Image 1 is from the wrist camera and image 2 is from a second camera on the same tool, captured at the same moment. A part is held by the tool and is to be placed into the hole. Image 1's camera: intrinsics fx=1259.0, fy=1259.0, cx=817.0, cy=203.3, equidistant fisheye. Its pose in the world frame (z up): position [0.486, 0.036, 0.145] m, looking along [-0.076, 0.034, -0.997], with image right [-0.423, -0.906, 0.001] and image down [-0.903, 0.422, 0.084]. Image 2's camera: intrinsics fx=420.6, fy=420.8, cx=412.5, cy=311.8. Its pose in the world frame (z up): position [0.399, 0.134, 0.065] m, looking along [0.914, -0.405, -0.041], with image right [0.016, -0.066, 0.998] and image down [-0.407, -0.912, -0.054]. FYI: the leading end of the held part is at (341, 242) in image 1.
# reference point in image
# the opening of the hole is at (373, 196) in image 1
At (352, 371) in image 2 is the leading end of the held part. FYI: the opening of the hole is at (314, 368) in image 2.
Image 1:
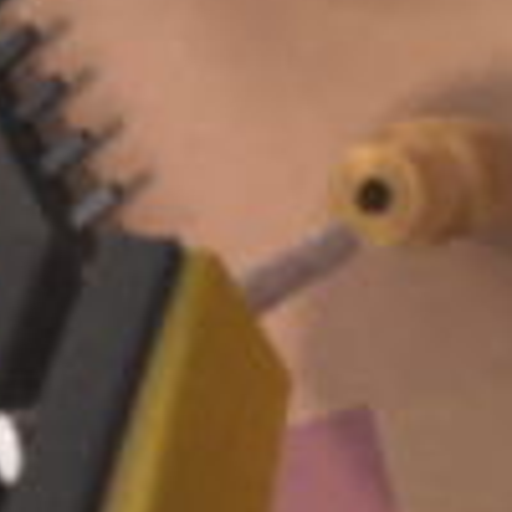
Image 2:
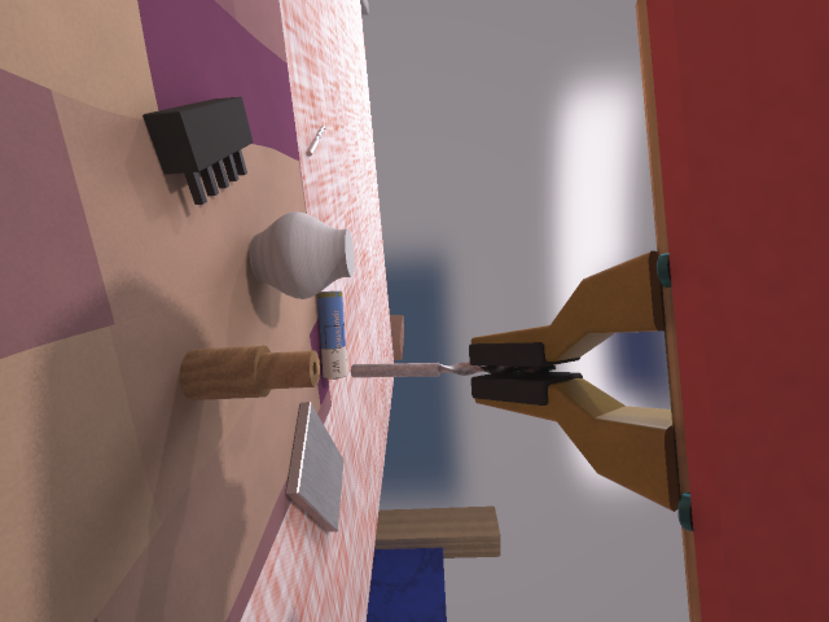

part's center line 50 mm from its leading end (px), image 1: (13, 443)
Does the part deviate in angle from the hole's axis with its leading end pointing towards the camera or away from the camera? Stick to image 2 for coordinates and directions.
away
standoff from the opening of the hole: 11 mm
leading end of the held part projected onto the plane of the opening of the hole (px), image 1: (382, 229)
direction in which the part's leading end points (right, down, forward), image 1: [-0.02, -0.17, 0.99]
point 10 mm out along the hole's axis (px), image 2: (351, 366)
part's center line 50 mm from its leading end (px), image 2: (551, 367)
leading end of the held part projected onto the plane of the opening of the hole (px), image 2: (311, 373)
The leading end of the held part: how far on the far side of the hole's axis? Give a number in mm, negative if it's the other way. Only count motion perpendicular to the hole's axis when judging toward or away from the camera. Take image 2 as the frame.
-3
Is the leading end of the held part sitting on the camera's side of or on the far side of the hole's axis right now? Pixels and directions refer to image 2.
camera's side
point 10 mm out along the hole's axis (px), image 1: (334, 205)
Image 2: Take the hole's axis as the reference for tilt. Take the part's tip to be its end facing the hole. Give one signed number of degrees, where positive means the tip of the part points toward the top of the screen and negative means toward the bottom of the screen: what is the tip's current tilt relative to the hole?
2
